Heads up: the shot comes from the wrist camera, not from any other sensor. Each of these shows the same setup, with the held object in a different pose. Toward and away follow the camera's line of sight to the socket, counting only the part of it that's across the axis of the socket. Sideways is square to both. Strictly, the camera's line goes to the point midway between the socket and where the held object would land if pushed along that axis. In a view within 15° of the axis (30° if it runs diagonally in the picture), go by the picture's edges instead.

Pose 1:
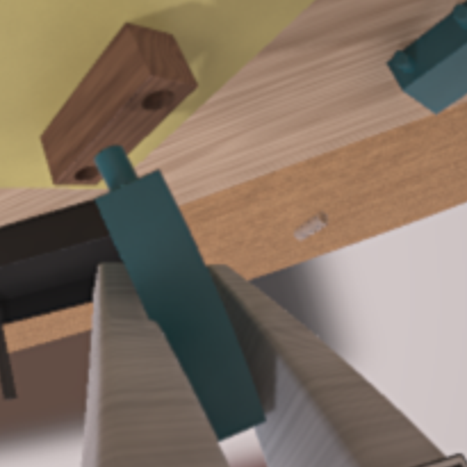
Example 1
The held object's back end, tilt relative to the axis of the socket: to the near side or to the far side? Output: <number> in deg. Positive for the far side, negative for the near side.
7
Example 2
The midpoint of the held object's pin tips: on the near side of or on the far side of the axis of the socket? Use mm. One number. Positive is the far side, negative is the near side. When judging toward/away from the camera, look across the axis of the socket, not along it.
2.7
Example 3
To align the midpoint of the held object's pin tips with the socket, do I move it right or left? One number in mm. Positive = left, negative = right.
-5.2
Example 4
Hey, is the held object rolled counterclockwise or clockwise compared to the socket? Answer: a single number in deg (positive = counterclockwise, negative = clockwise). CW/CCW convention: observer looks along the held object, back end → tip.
40

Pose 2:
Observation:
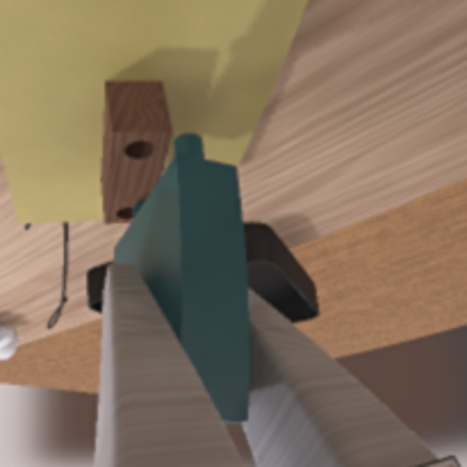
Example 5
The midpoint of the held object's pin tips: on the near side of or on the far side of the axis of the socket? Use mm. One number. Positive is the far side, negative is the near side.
-6.4
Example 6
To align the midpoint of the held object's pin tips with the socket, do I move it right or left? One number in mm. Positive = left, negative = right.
10.4
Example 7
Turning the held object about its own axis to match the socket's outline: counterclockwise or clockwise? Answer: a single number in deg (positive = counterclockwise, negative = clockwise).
11

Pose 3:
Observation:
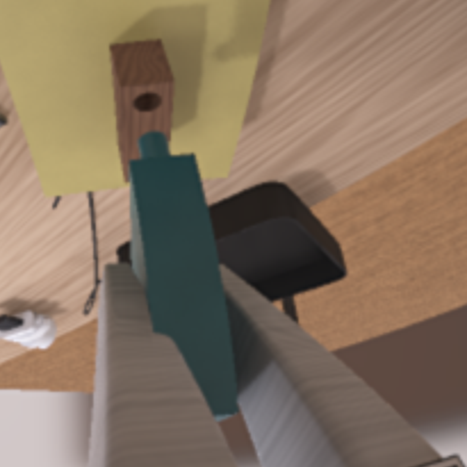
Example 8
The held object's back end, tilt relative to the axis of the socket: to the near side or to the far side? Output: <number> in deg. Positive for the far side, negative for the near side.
1
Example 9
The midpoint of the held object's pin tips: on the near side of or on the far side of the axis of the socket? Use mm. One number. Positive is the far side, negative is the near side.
-11.5
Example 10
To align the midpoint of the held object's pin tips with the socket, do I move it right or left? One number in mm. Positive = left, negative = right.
-1.3
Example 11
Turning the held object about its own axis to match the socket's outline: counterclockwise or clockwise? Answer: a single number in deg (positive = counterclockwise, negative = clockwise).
-1

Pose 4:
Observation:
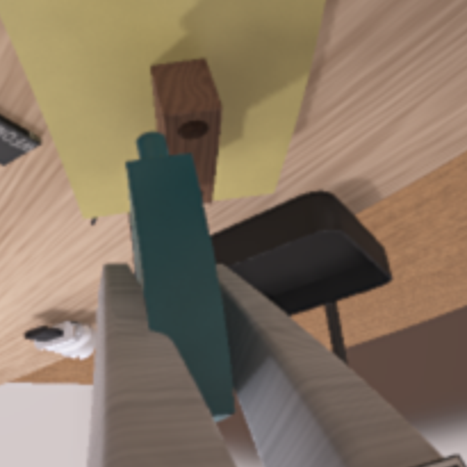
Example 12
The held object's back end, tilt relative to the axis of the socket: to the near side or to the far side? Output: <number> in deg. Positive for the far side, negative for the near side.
0
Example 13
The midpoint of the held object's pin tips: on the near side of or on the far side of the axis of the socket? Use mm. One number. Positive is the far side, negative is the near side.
-7.3
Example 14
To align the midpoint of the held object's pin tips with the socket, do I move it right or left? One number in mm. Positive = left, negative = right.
-13.8
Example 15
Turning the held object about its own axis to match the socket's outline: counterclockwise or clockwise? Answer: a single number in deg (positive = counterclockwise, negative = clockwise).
2
